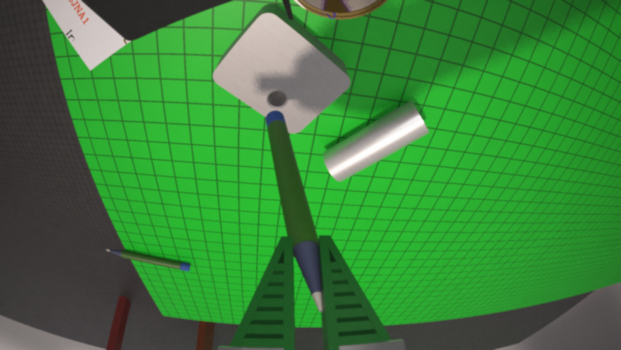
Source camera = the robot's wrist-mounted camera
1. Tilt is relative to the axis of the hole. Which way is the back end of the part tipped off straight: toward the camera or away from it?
The back end is tipped toward the camera.
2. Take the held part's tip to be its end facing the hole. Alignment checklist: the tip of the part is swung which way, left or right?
left
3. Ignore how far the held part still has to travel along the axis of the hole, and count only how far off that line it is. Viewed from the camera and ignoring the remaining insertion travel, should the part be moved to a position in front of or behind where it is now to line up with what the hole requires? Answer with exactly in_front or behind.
behind
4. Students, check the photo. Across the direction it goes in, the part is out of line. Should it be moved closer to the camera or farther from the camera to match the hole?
Farther
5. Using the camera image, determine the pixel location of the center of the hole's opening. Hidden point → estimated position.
[277, 99]
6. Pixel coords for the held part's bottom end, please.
[274, 117]
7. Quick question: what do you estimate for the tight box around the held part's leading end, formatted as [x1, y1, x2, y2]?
[267, 111, 282, 124]
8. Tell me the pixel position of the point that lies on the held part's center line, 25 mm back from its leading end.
[280, 142]
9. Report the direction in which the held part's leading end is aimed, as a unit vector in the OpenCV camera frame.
[-0.20, -0.63, 0.75]
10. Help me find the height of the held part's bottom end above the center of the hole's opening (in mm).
30.0
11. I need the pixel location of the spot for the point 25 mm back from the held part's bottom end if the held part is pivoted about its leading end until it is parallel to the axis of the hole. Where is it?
[272, 145]
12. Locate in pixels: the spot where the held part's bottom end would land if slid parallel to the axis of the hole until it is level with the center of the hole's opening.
[276, 92]
